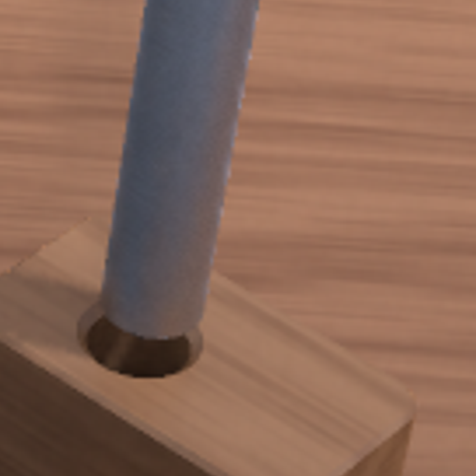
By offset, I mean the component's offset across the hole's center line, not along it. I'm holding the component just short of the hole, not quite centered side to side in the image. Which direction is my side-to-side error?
Rightward.
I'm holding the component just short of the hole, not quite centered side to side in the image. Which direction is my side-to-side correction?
Leftward.
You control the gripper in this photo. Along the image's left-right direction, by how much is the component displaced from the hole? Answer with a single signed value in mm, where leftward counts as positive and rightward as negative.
-1.2 mm
